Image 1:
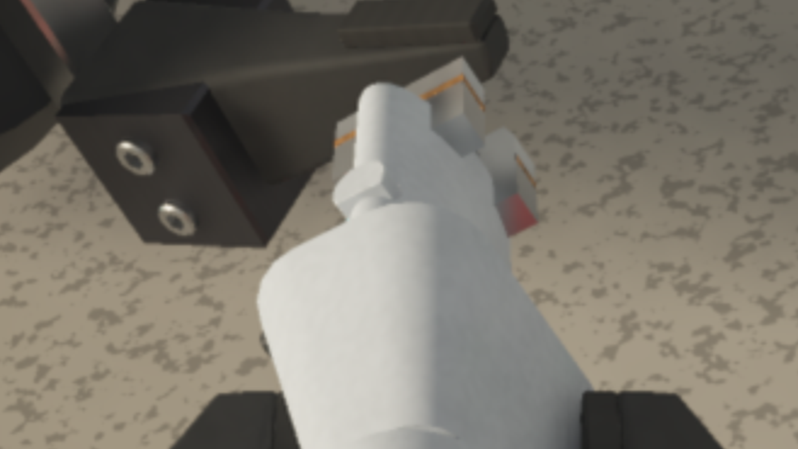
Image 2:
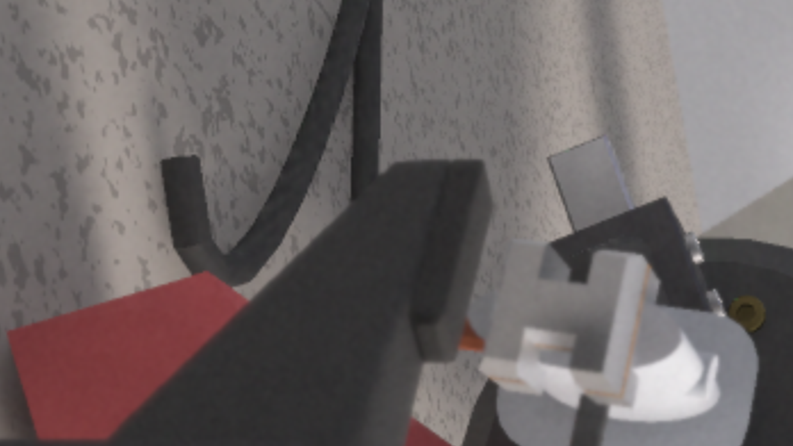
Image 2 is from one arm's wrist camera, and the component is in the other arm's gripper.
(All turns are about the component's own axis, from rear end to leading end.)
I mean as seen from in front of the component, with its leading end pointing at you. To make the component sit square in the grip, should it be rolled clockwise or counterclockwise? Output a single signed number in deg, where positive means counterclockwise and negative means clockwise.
31

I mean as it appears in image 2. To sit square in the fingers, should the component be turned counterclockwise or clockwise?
Counterclockwise

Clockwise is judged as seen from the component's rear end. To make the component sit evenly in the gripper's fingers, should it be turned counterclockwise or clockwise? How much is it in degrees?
31 degrees clockwise

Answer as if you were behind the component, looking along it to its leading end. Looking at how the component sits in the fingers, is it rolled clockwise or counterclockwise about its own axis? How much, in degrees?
31 degrees counterclockwise

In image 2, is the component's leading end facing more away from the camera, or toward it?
Toward
